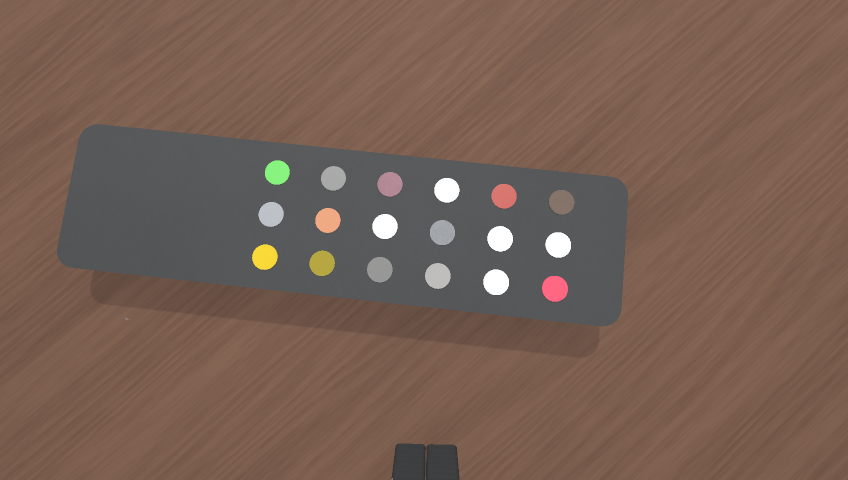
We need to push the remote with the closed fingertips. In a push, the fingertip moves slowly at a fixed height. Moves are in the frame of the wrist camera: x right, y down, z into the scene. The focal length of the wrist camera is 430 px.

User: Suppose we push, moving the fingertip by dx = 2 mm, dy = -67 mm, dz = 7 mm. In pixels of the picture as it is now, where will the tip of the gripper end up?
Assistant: (434, 217)

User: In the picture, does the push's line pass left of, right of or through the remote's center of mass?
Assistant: Right of it

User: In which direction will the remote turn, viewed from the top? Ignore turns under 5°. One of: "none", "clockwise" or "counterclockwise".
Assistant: counterclockwise

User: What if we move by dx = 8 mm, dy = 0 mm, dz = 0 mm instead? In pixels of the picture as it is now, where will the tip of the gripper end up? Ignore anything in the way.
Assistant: (455, 454)

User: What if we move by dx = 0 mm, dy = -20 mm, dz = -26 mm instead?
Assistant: (426, 421)

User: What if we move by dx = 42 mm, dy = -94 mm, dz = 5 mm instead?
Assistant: (570, 123)
